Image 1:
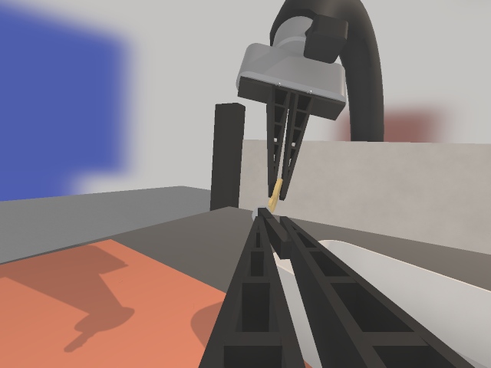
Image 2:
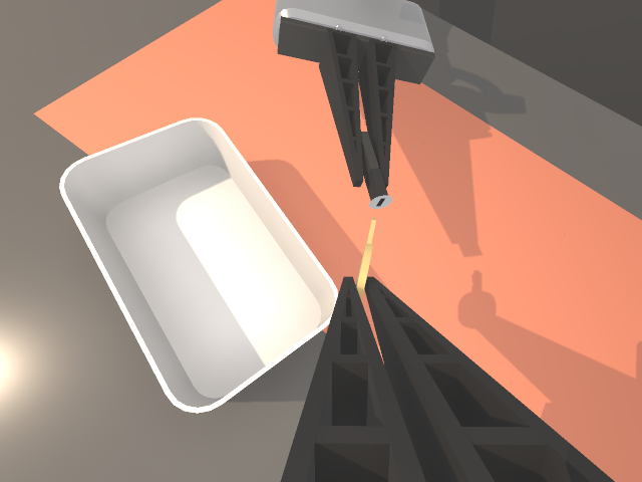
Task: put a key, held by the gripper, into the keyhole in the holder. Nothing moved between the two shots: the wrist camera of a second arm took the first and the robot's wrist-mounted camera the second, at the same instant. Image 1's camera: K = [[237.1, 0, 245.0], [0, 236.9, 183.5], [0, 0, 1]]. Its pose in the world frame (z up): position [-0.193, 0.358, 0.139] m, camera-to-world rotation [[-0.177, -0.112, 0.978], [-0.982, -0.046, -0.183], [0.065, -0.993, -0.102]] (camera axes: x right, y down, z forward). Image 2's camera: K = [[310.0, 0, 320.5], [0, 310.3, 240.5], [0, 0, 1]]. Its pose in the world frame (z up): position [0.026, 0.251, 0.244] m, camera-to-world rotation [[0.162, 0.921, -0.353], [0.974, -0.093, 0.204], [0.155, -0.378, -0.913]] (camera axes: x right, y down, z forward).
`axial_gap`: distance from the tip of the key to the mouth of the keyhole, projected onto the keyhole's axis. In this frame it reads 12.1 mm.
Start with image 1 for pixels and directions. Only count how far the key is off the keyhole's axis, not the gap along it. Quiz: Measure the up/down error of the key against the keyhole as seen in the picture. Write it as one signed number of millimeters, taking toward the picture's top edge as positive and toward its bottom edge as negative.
+3 mm
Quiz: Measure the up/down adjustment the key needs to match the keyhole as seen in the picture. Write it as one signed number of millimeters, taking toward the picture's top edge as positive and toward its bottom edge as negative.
-3 mm
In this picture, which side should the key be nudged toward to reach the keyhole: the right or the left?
It should be nudged toward the left.
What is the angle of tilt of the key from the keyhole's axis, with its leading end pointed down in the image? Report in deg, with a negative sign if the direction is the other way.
-3
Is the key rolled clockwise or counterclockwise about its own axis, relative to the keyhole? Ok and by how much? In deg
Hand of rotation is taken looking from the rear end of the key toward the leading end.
Counterclockwise, 13°
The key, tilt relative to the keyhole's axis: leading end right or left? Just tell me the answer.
Left
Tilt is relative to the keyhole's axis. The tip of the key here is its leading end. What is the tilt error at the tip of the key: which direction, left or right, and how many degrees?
Left, 25°
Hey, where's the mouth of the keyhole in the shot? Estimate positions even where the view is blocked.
[261, 215]
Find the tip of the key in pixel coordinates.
[269, 204]
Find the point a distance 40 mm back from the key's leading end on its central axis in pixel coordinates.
[277, 193]
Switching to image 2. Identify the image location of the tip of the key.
[374, 218]
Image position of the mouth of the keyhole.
[380, 202]
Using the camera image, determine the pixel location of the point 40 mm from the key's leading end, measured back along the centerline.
[358, 292]
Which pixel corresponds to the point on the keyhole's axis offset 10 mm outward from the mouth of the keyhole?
[385, 218]
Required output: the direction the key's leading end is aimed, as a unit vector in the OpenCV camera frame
[0.25, -0.85, 0.46]
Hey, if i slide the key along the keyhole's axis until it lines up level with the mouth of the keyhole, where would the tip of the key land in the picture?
[368, 199]
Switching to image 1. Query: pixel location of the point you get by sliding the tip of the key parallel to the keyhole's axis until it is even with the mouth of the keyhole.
[274, 209]
